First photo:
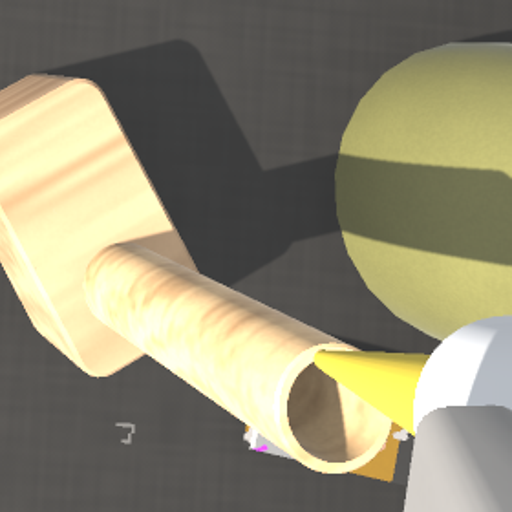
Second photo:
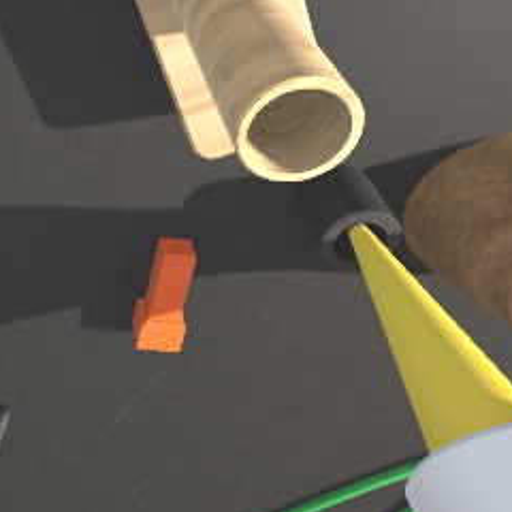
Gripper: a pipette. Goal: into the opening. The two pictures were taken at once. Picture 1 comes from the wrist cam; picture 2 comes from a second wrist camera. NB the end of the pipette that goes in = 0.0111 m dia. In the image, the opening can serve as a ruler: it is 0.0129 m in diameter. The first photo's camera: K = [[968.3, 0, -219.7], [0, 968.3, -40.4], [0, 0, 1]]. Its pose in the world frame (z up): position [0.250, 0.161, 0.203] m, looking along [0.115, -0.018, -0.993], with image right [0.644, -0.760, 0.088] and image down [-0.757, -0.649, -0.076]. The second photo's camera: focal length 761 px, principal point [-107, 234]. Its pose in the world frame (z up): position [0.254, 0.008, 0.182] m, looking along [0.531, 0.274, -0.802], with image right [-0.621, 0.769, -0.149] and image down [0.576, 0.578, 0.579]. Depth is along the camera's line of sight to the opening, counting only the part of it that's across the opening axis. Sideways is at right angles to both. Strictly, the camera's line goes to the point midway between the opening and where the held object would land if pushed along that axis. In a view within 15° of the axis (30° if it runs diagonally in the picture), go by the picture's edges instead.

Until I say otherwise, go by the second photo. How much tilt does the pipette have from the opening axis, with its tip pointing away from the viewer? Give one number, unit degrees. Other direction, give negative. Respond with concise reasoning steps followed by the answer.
Tip at [357, 231]
30 mm back along its center line: [485, 436]
If it were straight, that would be at [461, 406]
The difference has a component of 42.1 px away from the viewer
At about 6.84 px/mm, that's 42.1 / 6.84 = 6.2 mm
Its rear end leans asin(6.2 / 30) = 12° that way, so its tip points toward the viewer
Answer: -12

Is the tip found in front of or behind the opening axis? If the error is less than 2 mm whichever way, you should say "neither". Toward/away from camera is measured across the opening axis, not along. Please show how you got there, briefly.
The second photo: tip at [357, 231], opening at [298, 132]
The first photo: tip at [323, 359], opening at [336, 409]
Let g be the gap along the axis, d the offset away from the second photo's camera, and s the offset to the right in the second photo
s ≈ 0.1 mm
In the second photo it looks 14.8 mm out along the axis: 0.54 g + 0.84 d = 14.8
In the first photo it looks -3.1 mm out along the axis: 0.62 g - 0.73 d - 0.29 s = -3.1
Solving: g = 9.0 mm, d = 11.8 mm
Answer: Behind
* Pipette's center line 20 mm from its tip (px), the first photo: [427, 396]
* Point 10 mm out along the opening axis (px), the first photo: [393, 442]
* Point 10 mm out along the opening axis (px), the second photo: [321, 171]
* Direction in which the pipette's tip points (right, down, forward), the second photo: [0.00, -0.70, 0.72]
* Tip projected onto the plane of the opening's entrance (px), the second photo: [335, 193]
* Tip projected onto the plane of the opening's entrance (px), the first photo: [277, 335]
